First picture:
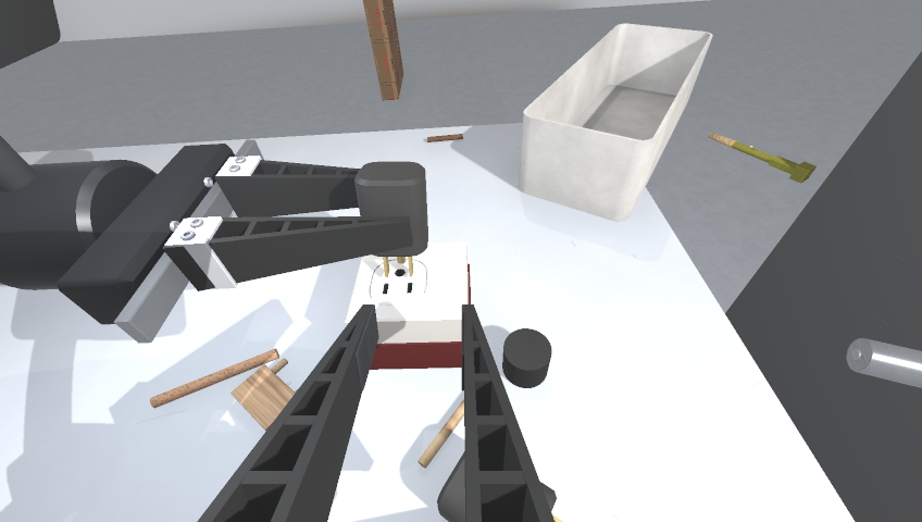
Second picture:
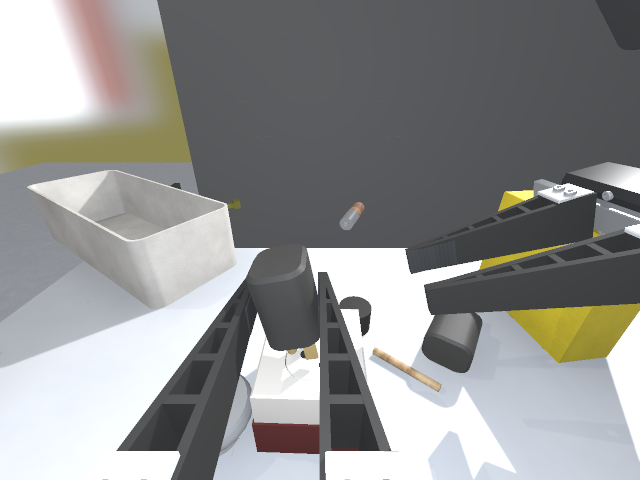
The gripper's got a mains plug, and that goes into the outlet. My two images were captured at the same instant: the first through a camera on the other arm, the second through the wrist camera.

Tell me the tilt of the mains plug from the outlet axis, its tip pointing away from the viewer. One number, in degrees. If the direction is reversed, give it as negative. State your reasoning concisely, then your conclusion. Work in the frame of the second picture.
Tip at (303, 350)
50 mm back along its center line: (280, 269)
If it were straight, that would be at (300, 272)
The difference has a component of 4.5 px away from the viewer
At about 1.28 px/mm, that's 4.5 / 1.28 = 3.5 mm
Its upper end leans asin(3.5 / 50) = 4° that way, so its tip points toward the viewer
Final answer: -4
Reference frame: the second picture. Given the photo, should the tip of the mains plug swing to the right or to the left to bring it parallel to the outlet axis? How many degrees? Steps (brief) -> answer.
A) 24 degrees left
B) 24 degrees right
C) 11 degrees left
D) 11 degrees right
Tip at (303, 350)
50 mm back along its center line: (280, 269)
If it were straight, that would be at (300, 272)
The difference has a component of 20.7 px to the left
At about 2.23 px/mm, that's 20.7 / 2.23 = 9.3 mm
Its upper end leans asin(9.3 / 50) = 11° that way, so its tip points to the right
Final answer: C
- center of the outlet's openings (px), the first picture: (398, 280)
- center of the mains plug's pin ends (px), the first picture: (400, 268)
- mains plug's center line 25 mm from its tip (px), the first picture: (396, 228)
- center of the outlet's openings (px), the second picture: (316, 354)
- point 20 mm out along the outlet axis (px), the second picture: (316, 326)
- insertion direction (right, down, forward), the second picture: [0.00, 0.88, 0.48]
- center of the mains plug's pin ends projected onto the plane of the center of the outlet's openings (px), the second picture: (303, 353)
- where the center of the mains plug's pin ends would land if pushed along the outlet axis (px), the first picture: (401, 271)
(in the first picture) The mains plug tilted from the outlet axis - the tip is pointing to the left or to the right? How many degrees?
6 degrees left
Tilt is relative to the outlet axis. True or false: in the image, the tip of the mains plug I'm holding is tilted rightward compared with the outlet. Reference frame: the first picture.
False
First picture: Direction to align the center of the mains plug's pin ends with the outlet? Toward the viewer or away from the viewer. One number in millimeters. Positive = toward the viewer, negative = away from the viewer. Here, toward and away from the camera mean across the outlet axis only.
6.5
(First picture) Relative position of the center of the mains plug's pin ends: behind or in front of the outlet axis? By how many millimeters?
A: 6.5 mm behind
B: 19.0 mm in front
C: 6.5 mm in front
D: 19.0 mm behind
A
